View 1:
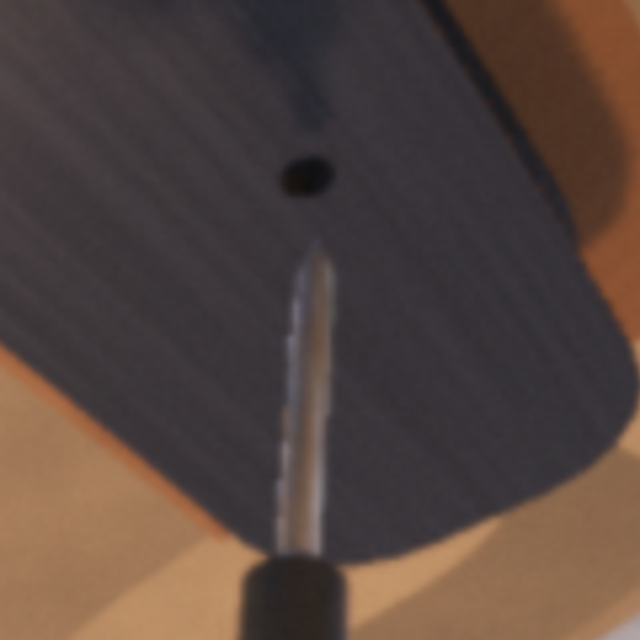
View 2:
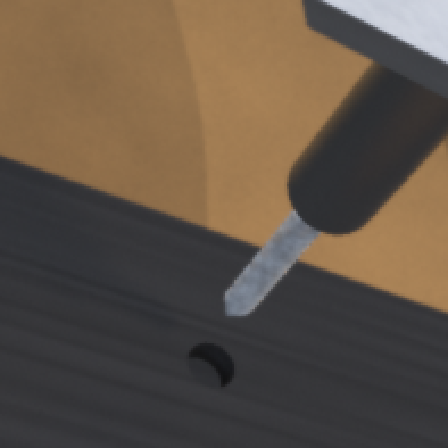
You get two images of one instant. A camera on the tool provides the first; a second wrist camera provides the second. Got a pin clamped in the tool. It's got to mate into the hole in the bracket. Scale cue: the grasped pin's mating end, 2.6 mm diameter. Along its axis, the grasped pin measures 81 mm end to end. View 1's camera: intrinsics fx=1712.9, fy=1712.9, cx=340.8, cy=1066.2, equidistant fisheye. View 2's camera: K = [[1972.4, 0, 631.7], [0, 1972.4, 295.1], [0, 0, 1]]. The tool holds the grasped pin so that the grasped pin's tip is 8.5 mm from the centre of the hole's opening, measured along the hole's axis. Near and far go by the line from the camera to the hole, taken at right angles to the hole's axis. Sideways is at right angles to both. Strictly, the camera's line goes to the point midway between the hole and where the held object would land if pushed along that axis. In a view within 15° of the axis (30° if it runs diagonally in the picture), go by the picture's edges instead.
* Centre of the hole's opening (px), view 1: x=307, y=177
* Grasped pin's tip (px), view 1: x=318, y=240
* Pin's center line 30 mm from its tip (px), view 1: x=295, y=589
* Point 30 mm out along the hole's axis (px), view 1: x=414, y=486
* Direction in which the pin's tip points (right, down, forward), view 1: [0.04, -0.95, 0.30]
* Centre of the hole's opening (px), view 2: x=211, y=365
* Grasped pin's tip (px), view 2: x=228, y=314
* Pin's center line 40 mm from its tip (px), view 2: x=378, y=136
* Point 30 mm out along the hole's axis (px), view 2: x=372, y=187
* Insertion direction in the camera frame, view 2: [-0.55, 0.47, 0.68]
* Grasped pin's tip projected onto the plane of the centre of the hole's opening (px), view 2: x=187, y=360
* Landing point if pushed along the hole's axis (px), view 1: x=291, y=162
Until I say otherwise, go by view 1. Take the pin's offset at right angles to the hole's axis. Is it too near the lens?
Yes
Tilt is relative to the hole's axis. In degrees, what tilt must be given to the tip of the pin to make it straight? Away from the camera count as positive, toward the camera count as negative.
-4.2°
